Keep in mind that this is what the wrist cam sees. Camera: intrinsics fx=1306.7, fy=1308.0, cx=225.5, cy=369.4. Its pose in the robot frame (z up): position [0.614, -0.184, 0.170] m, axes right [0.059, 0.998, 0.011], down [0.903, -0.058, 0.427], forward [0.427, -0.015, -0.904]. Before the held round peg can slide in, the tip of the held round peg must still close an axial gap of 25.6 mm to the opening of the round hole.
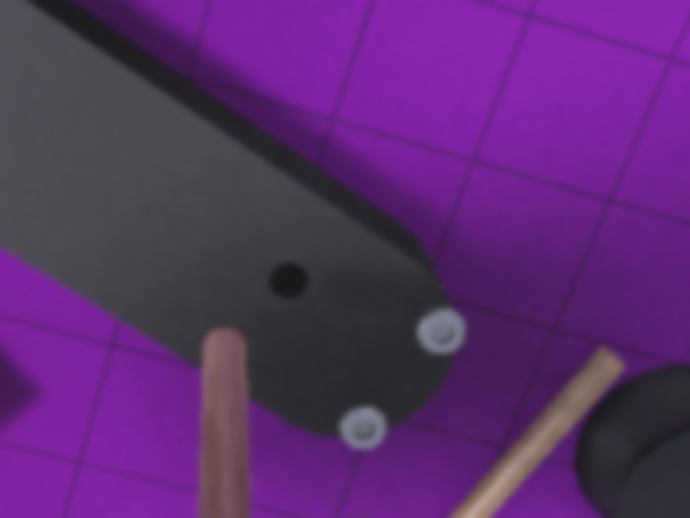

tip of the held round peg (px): (224, 347)
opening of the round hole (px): (288, 280)
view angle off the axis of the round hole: 22°
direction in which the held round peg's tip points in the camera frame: [0.00, -0.40, 0.92]
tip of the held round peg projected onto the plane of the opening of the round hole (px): (222, 263)

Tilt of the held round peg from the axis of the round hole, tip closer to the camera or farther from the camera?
farther

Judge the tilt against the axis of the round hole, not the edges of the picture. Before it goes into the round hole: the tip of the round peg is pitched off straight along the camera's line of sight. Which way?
Away from the lens

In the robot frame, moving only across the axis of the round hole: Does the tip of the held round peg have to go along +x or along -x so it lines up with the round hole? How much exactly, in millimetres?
2.9 mm +x

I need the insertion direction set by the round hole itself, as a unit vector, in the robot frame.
[0.00, 0.00, -1.00]

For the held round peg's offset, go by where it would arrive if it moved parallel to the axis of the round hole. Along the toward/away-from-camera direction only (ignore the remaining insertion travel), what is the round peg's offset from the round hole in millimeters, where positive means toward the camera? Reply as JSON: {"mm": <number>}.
{"mm": 3.1}

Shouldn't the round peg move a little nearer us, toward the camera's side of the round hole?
No

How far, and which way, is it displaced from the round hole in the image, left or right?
8.2 mm left

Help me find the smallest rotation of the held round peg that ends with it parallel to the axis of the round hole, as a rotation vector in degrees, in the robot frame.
[-1, 2, 0]

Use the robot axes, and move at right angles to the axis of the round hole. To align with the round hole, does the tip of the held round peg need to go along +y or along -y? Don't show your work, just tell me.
+y
